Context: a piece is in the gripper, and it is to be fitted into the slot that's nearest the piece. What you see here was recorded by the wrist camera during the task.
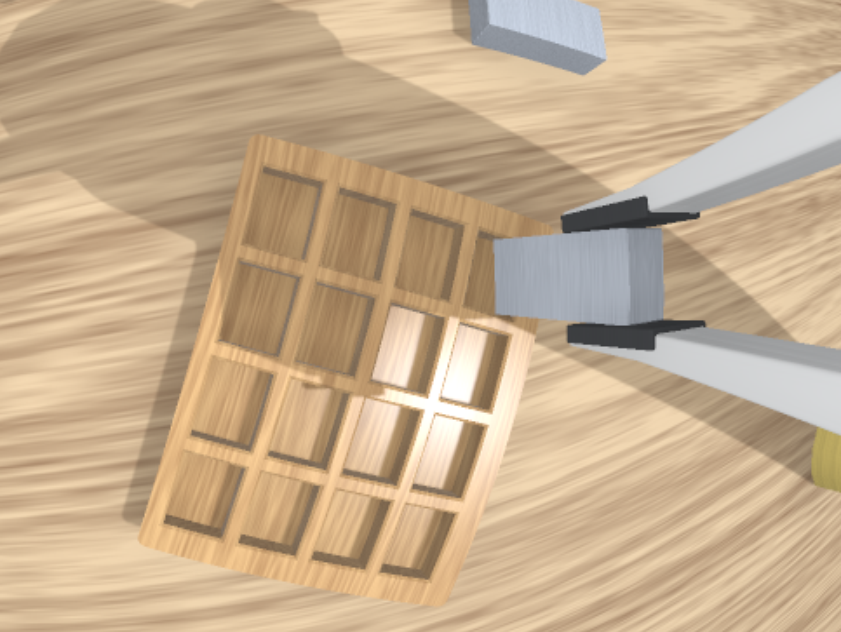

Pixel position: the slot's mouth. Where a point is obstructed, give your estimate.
(497, 274)
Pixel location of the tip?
(513, 275)
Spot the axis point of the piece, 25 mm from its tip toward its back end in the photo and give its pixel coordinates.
(567, 275)
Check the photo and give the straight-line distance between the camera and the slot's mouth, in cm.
19.7 cm
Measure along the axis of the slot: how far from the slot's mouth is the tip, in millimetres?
3.6 mm
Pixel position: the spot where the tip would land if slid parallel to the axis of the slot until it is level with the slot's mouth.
(508, 276)
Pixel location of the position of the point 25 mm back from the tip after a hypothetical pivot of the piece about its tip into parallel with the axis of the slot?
(554, 270)
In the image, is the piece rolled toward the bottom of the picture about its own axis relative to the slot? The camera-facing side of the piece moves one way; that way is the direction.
yes
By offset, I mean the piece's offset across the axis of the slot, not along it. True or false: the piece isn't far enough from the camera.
False
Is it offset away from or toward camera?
Away
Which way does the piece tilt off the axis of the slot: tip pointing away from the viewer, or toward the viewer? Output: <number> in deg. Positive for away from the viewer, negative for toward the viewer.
-11
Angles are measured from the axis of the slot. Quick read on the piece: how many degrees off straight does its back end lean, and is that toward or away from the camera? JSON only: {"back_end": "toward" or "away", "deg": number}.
{"back_end": "away", "deg": 11}
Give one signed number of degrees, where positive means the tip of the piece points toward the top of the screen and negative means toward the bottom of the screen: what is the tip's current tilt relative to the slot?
5
